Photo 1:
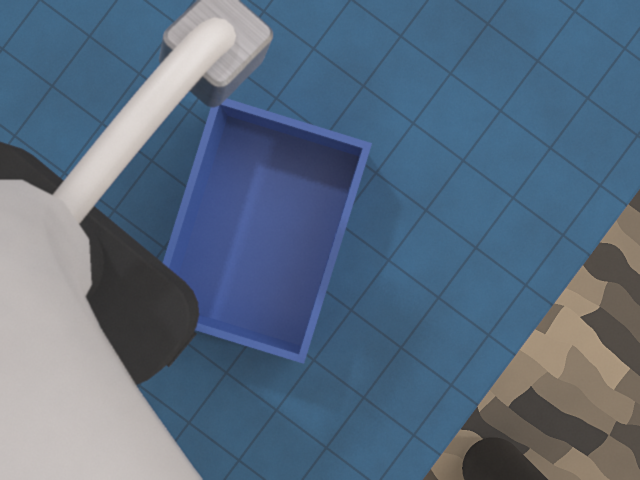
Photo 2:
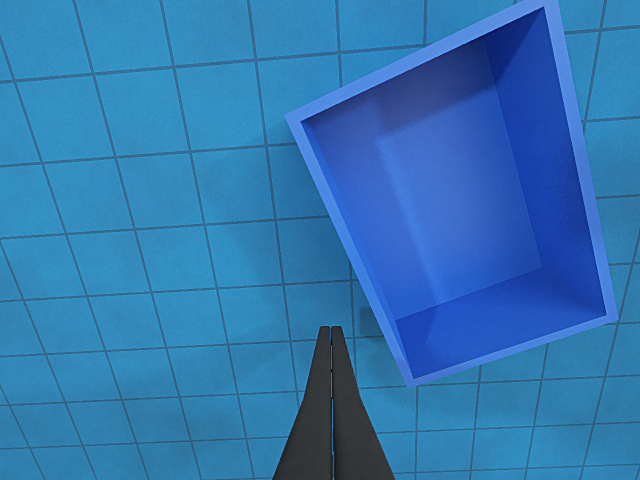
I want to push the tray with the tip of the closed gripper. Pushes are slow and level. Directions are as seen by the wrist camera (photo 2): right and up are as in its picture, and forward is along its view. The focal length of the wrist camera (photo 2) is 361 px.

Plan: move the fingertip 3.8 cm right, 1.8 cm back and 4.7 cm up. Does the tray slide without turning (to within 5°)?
Yes.

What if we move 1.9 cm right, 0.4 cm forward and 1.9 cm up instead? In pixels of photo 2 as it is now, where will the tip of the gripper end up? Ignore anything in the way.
[368, 298]

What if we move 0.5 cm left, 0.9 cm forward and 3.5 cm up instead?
[320, 265]

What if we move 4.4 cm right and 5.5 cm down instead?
[423, 454]
